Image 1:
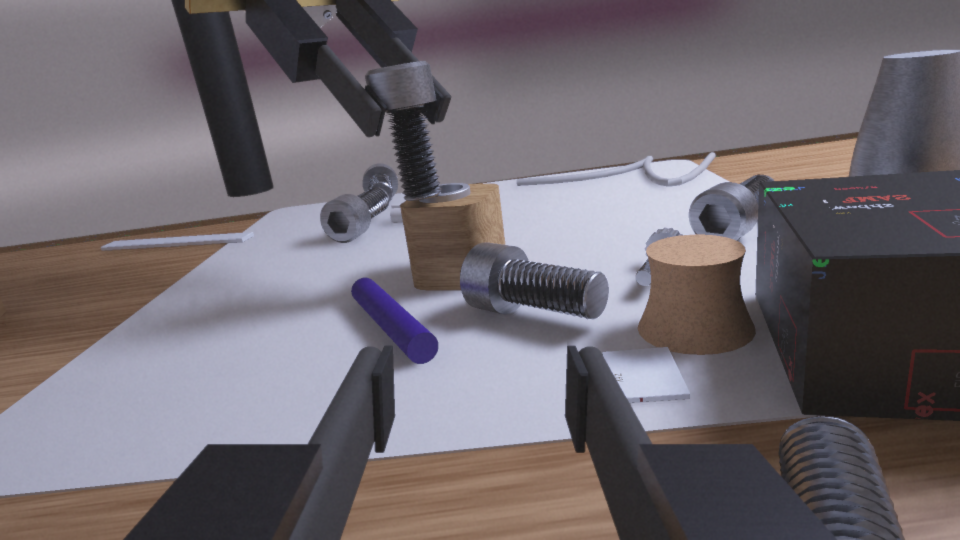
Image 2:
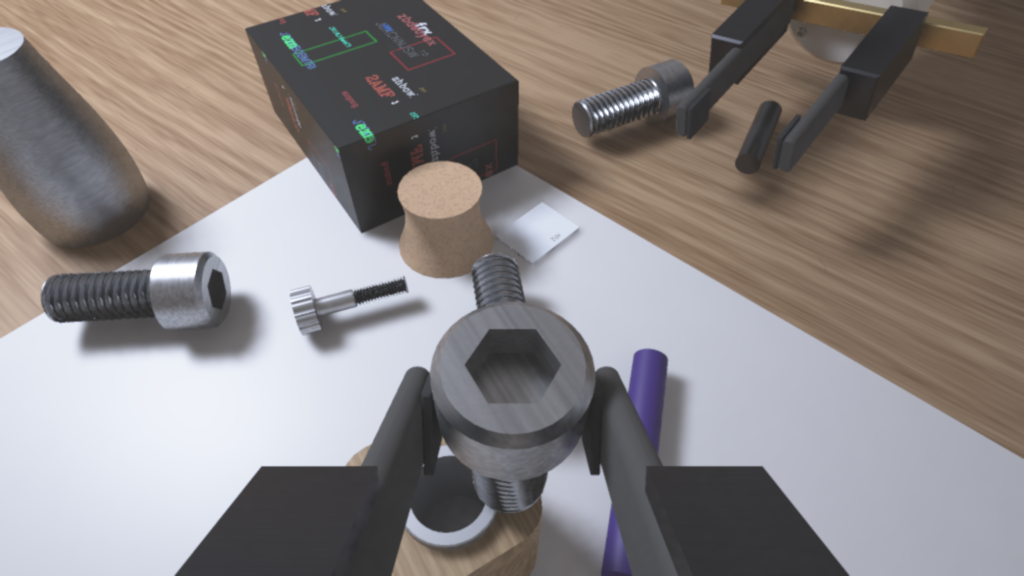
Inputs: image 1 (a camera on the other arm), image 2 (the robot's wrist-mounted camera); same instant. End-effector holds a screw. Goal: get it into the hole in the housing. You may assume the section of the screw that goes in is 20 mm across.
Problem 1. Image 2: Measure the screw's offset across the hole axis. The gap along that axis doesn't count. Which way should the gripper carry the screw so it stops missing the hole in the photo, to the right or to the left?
It should carry it to the left.
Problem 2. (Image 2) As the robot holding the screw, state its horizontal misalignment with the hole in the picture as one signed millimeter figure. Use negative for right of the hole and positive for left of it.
-16.5 mm
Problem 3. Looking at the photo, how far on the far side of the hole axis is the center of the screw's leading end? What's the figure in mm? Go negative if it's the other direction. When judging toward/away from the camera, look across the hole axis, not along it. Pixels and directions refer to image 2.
1.5
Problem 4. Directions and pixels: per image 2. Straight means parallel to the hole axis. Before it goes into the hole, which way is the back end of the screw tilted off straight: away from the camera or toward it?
The back end is tilted 3° toward the camera.
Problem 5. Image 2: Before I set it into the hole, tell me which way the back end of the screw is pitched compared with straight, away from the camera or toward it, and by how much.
Toward the camera by 3°
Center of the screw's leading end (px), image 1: [422, 196]
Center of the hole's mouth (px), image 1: [443, 189]
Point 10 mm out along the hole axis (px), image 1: [440, 170]
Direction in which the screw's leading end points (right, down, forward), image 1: [0.17, 0.94, 0.31]
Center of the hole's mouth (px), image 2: [448, 492]
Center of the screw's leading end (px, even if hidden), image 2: [509, 477]
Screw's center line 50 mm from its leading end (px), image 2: [512, 395]
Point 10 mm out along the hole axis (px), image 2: [445, 478]
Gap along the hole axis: 0.6 mm
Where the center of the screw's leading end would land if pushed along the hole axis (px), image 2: [509, 478]
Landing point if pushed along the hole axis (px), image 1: [423, 197]
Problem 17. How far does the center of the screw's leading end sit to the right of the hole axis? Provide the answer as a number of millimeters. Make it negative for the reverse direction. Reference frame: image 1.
-11.0
